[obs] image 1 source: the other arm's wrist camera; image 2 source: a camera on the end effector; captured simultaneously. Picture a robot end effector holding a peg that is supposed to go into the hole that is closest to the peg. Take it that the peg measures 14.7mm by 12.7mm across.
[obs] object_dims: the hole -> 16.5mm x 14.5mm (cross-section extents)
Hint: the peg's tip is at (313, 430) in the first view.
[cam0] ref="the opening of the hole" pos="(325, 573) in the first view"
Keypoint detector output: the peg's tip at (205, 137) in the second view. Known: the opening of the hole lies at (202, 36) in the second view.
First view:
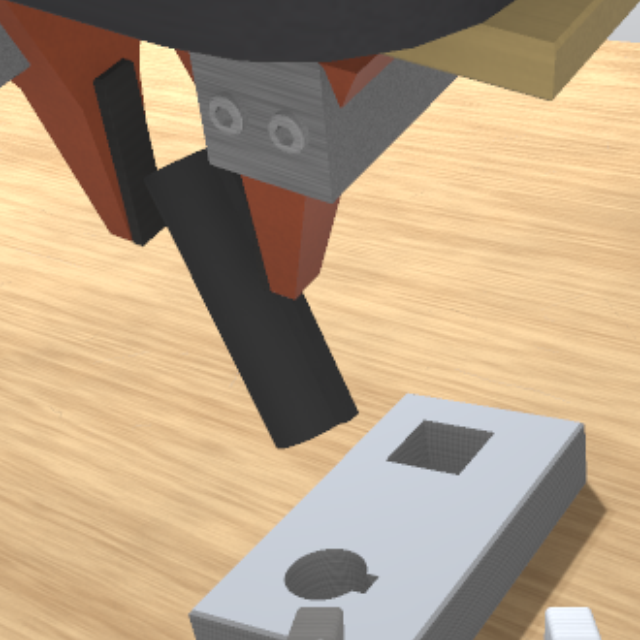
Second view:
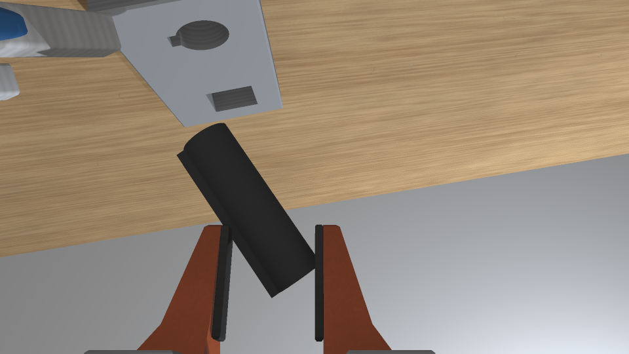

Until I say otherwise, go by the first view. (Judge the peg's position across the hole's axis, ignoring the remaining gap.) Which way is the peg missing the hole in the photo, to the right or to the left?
It's missing it to the right.
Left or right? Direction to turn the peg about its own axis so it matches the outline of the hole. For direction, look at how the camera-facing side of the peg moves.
left
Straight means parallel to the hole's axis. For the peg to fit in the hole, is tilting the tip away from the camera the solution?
Yes
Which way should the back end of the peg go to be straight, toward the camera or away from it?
Toward the camera, by 20°.
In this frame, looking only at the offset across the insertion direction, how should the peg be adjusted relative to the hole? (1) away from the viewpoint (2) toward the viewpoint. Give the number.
1
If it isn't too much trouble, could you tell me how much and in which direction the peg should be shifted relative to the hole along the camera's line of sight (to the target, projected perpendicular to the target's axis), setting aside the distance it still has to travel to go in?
2.3 mm away from the camera
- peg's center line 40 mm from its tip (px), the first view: (194, 183)
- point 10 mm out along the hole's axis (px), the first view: (316, 526)
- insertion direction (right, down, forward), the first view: [0.10, 0.78, 0.62]
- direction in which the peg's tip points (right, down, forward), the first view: [0.40, 0.86, 0.33]
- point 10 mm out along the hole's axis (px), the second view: (207, 68)
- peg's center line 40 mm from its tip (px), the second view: (292, 266)
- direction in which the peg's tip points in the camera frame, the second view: [-0.57, -0.81, 0.11]
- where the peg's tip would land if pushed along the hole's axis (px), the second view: (190, 37)
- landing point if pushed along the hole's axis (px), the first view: (341, 578)
